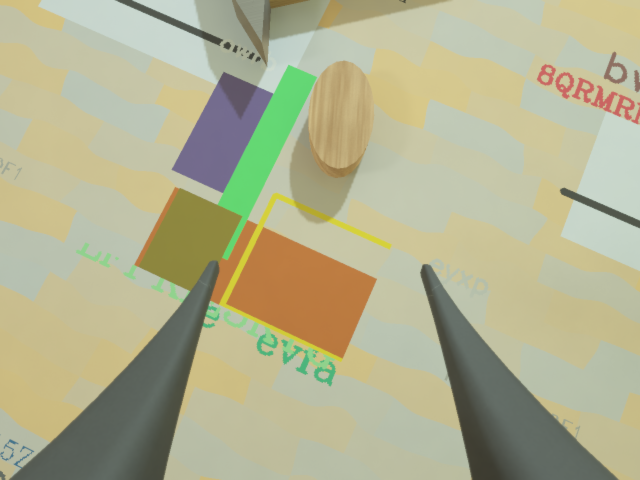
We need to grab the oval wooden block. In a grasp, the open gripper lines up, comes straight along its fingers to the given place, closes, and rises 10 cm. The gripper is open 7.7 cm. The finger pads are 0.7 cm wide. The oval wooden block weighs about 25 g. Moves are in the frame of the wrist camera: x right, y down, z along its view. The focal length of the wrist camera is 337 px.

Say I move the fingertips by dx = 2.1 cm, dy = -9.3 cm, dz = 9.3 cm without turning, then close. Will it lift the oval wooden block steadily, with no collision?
Yes

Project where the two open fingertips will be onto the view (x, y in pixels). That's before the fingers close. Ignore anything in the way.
[293, 112] and [410, 114]

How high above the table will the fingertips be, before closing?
0.7 cm
